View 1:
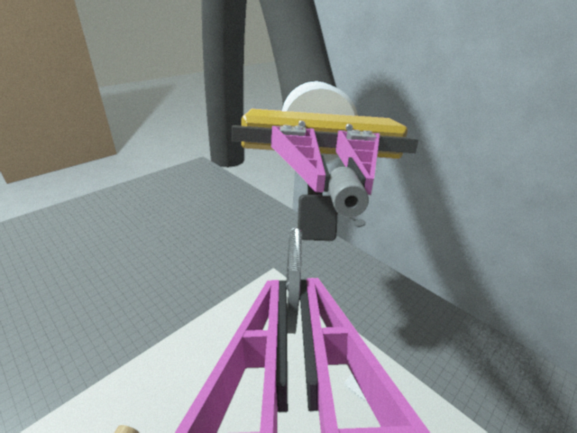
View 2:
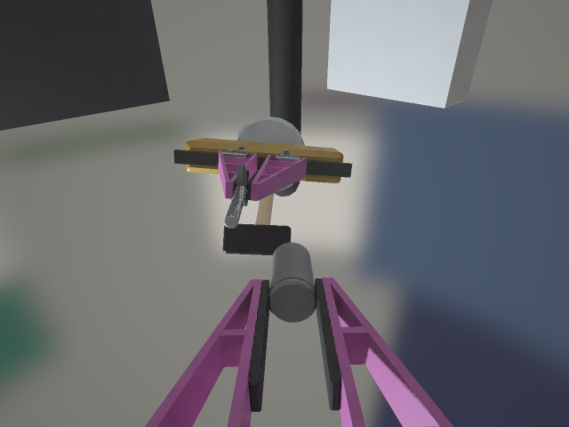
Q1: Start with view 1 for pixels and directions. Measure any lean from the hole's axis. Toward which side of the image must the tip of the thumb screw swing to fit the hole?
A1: Left

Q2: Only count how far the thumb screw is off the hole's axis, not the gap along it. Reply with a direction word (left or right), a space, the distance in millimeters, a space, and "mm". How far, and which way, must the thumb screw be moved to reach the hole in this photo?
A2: right 23.7 mm

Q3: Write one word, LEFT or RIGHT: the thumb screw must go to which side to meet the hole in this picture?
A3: RIGHT

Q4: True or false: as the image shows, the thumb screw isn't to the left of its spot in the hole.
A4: False

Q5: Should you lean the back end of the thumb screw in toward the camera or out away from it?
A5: toward

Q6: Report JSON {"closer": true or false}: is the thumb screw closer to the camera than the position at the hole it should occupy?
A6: {"closer": false}

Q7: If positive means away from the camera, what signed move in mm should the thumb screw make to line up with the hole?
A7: -7.3 mm

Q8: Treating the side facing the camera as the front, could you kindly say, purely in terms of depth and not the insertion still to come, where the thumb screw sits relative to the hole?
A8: Behind it
